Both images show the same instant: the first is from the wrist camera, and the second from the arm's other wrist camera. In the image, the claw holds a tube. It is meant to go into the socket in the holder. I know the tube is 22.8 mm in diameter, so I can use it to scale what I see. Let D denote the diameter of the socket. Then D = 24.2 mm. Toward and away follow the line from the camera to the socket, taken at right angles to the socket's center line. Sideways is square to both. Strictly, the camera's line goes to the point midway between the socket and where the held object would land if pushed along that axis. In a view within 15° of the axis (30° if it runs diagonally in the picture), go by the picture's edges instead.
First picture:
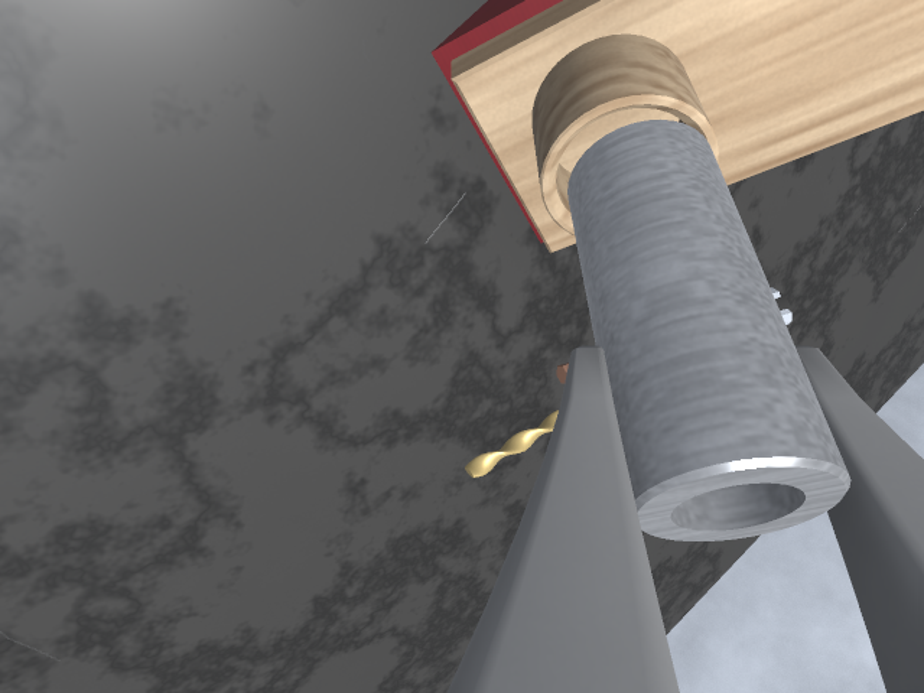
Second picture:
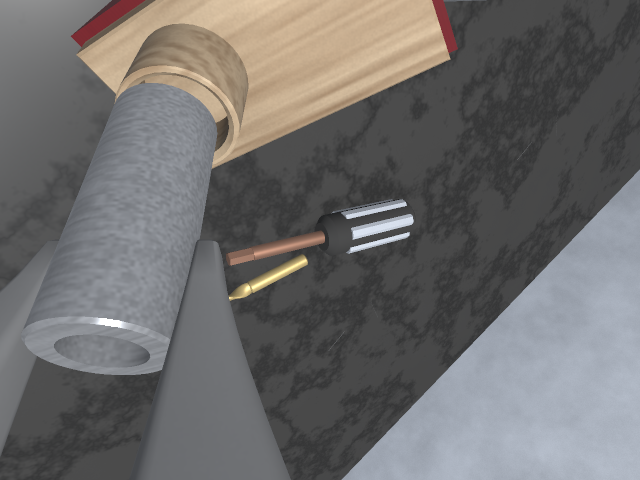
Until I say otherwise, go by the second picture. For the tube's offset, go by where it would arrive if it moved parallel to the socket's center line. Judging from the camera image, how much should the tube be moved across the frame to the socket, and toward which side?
2 mm toward the right

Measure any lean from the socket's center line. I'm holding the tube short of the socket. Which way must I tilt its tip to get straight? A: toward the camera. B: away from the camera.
B

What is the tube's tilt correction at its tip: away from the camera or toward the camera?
The tip needs 2.4° away from the camera.

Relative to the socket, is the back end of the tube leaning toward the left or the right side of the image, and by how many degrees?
Toward the right side, 3.2 degrees

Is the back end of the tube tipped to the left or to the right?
right

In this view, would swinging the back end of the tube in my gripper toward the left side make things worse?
No

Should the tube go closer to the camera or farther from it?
Farther
